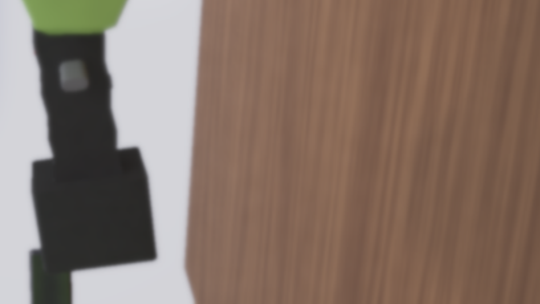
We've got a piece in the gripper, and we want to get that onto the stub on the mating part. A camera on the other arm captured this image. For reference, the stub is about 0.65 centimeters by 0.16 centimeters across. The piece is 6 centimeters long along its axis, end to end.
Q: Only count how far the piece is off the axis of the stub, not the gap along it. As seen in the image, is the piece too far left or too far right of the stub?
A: Too far right

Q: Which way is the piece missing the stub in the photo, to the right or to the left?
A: It's missing it to the right.

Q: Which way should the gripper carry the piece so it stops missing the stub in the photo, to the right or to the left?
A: It should carry it to the left.

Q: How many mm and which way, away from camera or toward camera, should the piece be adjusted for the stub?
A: 1.6 mm away from the camera.

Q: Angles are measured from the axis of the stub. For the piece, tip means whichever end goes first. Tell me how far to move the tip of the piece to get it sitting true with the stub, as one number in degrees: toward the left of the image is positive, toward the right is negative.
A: 7°

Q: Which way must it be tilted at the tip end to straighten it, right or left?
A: left

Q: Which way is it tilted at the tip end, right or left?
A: right
